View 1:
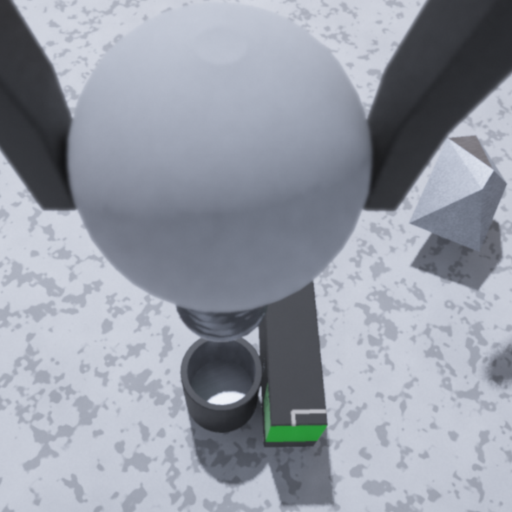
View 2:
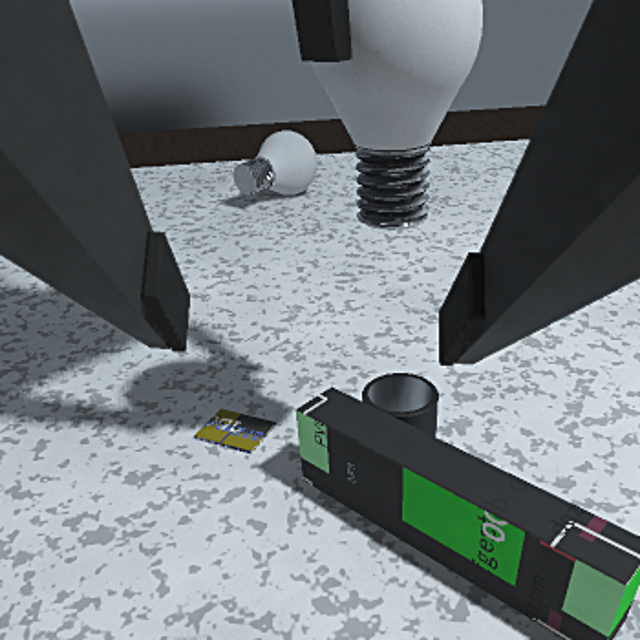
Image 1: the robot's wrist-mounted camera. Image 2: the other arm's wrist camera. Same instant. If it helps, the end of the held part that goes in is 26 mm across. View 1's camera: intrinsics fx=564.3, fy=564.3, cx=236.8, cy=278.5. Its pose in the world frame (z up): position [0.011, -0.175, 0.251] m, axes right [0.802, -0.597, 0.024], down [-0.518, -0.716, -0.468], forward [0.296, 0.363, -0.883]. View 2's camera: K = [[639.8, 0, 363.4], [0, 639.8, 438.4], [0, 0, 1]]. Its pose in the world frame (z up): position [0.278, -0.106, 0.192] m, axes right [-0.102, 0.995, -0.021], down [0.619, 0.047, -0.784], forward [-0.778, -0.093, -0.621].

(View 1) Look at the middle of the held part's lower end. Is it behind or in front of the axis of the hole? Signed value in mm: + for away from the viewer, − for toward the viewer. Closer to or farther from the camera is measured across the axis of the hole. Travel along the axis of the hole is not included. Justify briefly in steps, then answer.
View 1: leading end at (221,300), hole at (221,370)
View 2: leading end at (392,218), hole at (400,393)
Let g be the gap along the axis, d the offset away from view 1's camera, and s the offset to the right in view 1
s ≈ 0.0 mm
In view 1 it looks 19.0 mm out along the axis: 0.32 g + 0.95 d = 19.0
In view 2 it looks 62.4 mm out along the axis: 0.83 g - 0.35 d - 0.44 s = 62.4
Solving: g = 73.2 mm, d = -4.7 mm
Final answer: -4.7

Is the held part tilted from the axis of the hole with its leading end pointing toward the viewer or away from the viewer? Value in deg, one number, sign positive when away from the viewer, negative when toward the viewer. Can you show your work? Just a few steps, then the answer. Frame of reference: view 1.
Leading end at (221,300)
50 mm back along its center line: (221,191)
If it were straight, that would be at (221,189)
The difference has a component of 2.1 px toward the viewer
At about 4.14 px/mm, that's 2.1 / 4.14 = 0.5 mm
Its top leans asin(0.5 / 50) = 1° that way, so its leading end points away from the viewer
Final answer: 1
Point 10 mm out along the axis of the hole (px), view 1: (221,361)
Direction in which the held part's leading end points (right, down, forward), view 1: [-0.02, 0.46, 0.89]
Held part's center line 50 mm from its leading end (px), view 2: (392,56)
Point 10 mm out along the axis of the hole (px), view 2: (400,373)
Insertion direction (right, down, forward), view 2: [0.02, 0.78, 0.62]
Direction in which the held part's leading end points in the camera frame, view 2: [0.03, 0.79, 0.62]
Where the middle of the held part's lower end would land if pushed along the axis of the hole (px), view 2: (391,389)
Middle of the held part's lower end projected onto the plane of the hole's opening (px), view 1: (221,382)
